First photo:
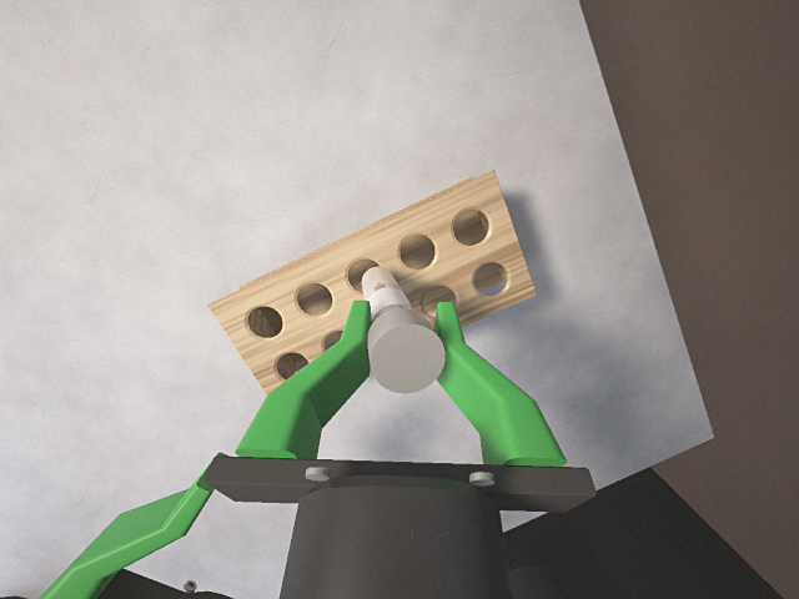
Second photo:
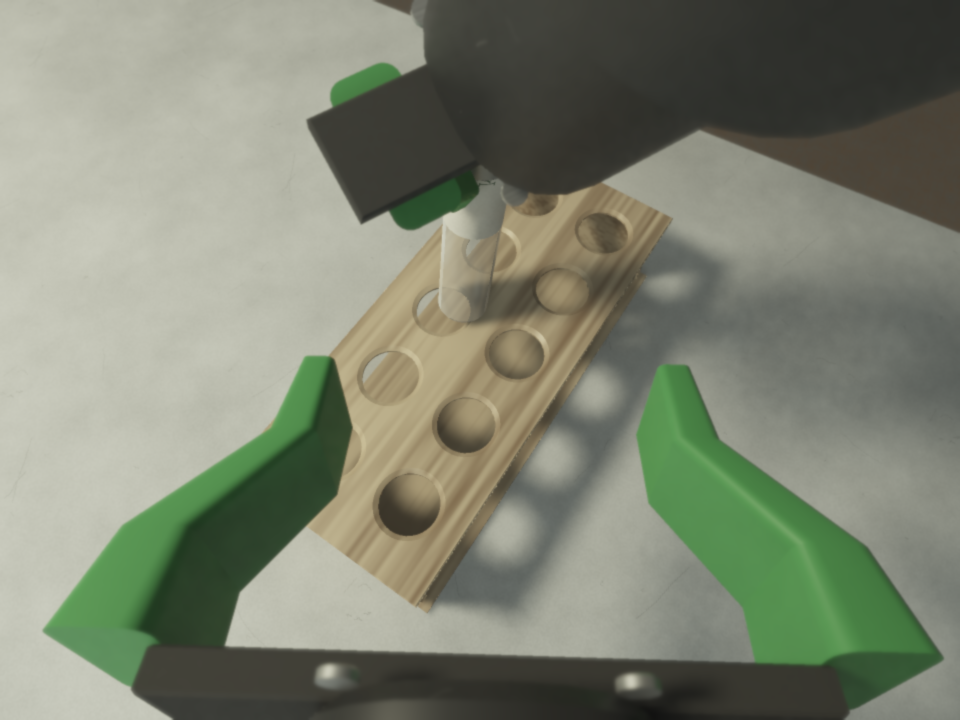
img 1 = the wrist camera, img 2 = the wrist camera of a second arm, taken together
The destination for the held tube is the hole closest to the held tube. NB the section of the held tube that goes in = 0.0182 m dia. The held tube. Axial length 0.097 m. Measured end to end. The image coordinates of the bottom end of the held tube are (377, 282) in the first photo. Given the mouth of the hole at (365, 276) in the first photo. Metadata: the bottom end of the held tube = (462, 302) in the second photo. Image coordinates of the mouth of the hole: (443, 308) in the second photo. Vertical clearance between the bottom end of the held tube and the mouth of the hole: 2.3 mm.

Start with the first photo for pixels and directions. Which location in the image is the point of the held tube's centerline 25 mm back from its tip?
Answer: (382, 293)
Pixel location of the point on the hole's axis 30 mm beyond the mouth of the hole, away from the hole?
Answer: (362, 290)
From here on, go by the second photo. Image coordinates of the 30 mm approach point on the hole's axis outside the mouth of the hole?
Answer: (438, 263)
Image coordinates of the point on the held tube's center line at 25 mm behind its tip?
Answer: (467, 261)
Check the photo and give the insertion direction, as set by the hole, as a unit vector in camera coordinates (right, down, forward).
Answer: [-0.01, 0.43, 0.90]
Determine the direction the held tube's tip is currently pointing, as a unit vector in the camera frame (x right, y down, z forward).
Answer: [-0.10, 0.47, 0.88]
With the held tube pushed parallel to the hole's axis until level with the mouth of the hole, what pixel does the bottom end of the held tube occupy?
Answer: (463, 305)
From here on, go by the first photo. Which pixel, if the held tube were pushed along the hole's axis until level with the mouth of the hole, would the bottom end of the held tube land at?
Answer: (377, 281)
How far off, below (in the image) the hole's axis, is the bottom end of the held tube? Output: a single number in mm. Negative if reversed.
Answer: 3
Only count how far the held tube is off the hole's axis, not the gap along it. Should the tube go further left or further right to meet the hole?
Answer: left
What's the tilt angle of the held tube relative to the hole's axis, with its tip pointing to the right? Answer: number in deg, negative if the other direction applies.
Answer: -6
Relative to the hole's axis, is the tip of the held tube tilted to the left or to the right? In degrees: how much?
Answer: 6 degrees left
